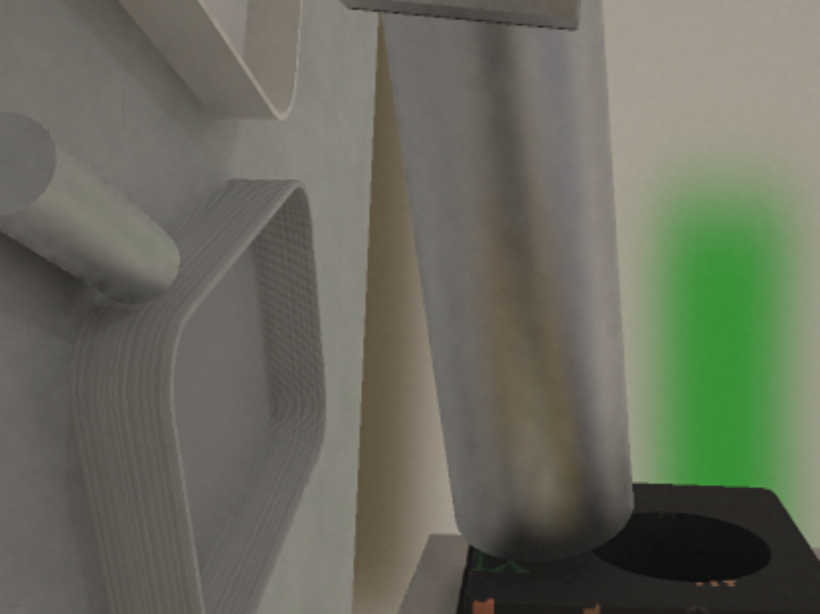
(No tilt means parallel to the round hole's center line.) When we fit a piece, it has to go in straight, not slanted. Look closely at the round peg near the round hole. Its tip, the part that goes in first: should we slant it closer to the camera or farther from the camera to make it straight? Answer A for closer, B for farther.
A

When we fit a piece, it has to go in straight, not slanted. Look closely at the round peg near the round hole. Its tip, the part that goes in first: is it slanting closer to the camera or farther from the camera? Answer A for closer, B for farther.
B

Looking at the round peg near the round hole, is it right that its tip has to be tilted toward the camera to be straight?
Yes

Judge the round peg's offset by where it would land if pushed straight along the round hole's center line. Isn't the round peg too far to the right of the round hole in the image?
No

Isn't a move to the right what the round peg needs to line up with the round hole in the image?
Yes

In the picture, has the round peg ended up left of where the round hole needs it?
Yes

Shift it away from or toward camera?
Away

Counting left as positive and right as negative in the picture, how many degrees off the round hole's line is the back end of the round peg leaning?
6°
